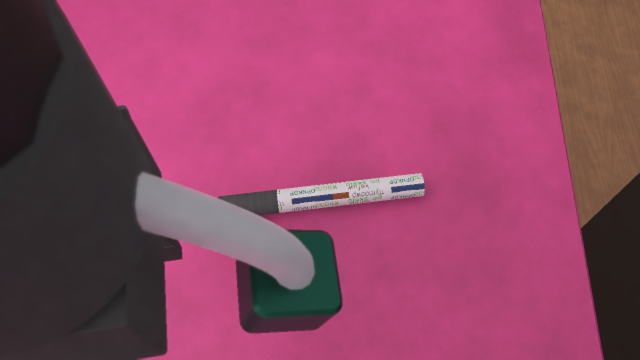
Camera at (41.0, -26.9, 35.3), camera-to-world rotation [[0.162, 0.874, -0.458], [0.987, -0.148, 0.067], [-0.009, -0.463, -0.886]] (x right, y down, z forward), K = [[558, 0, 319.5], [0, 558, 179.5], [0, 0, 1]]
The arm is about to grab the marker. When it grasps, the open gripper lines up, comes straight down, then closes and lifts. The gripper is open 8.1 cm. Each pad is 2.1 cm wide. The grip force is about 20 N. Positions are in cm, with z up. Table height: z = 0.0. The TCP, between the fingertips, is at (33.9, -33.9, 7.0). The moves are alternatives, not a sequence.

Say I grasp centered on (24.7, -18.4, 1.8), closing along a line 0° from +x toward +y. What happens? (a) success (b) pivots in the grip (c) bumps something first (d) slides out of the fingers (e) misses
e

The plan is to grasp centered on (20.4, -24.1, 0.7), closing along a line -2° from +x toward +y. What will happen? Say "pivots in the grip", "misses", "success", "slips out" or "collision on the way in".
collision on the way in

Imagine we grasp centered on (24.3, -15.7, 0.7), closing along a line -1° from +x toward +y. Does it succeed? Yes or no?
No
